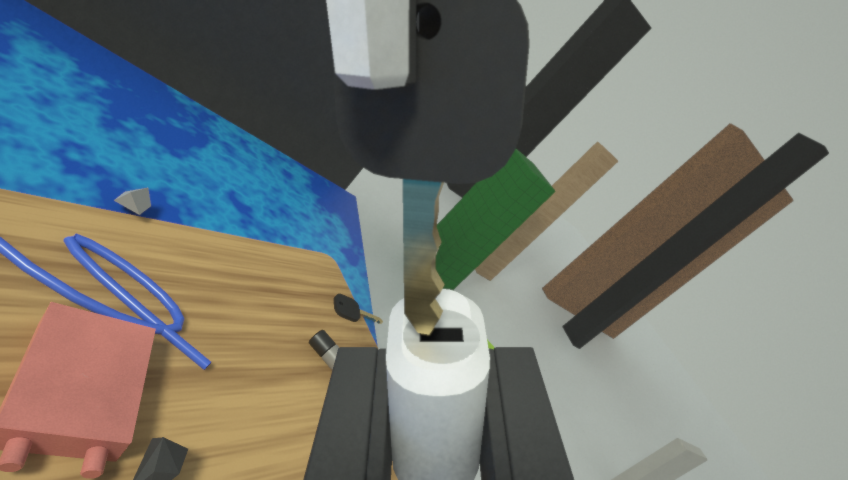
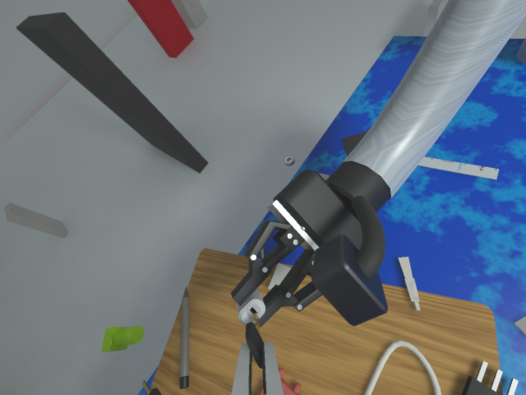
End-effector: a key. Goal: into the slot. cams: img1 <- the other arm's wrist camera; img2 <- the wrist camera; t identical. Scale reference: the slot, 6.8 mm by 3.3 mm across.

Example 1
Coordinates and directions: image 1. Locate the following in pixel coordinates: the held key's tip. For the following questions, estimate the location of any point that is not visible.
(425, 329)

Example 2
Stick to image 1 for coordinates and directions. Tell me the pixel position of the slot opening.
(441, 334)

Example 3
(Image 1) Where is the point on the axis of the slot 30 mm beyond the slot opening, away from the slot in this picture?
(446, 154)

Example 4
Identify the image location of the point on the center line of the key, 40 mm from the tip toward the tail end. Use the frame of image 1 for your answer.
(428, 52)

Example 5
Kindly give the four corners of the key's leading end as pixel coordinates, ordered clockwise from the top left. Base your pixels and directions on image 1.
(421, 323), (433, 325), (429, 334), (417, 332)

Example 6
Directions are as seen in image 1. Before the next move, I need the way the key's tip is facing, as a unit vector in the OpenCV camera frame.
[-0.01, 0.91, 0.41]

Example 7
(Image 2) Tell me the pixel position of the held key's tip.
(256, 314)

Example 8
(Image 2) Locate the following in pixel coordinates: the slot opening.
(253, 311)

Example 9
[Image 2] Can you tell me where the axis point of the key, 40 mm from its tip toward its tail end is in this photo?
(256, 347)

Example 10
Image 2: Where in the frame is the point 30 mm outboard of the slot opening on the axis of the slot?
(258, 330)

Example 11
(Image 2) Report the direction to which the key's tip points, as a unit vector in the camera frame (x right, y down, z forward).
[-0.03, -0.06, 1.00]

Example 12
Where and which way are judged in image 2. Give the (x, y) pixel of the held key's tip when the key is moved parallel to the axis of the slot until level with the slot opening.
(255, 313)

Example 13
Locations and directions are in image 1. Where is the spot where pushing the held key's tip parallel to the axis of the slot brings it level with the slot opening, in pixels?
(425, 334)

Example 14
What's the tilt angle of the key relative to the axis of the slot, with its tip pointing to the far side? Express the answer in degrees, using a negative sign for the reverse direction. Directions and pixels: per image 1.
-7.8

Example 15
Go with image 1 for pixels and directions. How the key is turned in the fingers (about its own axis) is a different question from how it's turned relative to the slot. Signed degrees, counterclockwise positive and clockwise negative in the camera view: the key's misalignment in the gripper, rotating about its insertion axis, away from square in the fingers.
26.4°

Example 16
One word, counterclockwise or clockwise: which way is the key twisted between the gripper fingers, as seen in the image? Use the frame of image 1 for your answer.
counterclockwise

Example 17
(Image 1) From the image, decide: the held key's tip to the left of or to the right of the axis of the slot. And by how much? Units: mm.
left, 2 mm

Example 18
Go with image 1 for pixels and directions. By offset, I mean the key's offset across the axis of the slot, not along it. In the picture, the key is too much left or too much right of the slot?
Too much left

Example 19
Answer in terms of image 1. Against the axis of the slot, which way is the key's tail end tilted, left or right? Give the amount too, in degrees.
right, 0.2 degrees

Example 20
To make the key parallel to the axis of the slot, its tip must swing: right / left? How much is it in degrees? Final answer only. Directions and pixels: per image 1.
right, 0.2 degrees

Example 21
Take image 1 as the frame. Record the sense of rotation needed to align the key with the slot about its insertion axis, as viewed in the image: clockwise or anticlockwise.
anticlockwise

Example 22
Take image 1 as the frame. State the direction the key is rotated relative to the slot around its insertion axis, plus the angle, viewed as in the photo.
clockwise, 15.2°

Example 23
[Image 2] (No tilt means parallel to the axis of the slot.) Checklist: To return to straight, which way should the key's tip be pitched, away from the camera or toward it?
The tip should be pitched 3.5° away from the camera.

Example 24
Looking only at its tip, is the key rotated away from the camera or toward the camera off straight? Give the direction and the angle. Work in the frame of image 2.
Toward the camera, 3.5°
